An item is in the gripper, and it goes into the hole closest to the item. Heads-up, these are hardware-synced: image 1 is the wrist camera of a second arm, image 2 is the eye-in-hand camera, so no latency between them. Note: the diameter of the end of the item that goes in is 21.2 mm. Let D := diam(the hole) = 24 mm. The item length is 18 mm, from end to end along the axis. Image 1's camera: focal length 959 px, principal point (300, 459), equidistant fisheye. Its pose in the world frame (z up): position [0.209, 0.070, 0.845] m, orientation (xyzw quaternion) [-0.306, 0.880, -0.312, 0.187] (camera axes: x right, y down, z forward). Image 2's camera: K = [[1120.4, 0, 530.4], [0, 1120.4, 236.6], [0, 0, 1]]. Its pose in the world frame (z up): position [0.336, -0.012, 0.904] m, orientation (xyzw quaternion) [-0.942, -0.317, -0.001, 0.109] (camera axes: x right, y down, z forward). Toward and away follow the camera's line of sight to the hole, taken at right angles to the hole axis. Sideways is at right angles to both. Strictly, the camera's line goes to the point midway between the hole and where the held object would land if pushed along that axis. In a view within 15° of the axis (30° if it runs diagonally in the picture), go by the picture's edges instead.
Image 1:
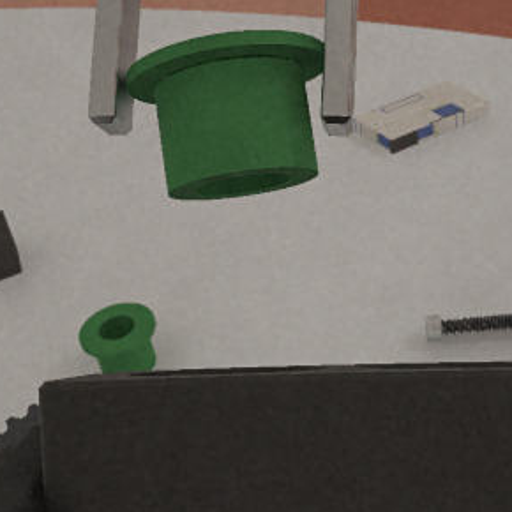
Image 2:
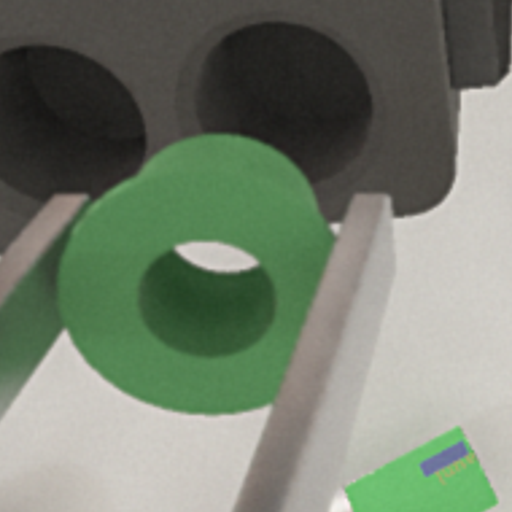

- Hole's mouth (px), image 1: (228, 370)
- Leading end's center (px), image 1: (243, 184)
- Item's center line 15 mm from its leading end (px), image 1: (228, 83)
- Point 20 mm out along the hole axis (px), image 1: (223, 225)
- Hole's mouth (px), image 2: (281, 112)
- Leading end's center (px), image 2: (224, 219)
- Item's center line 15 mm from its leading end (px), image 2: (210, 287)
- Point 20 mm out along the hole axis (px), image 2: (253, 179)
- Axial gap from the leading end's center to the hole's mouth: 26.0 mm
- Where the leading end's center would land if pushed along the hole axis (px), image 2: (264, 127)
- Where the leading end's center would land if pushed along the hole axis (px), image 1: (248, 369)
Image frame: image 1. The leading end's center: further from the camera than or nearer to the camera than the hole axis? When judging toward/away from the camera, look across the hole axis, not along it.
Further
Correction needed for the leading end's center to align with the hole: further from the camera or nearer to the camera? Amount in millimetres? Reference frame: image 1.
Nearer, 1.7 mm
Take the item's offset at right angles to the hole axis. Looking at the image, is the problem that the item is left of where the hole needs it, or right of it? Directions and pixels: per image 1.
It's right of it.
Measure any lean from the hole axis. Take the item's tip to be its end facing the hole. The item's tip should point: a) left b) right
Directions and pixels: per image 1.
a
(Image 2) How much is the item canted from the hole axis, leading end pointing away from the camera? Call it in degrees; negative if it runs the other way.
3.6
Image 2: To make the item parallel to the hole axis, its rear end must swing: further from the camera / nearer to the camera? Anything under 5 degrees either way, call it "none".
none
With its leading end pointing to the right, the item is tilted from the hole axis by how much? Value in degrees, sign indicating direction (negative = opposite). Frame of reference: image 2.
-5.5
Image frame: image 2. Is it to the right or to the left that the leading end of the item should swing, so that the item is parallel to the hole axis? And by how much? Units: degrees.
Right, 5.5 degrees
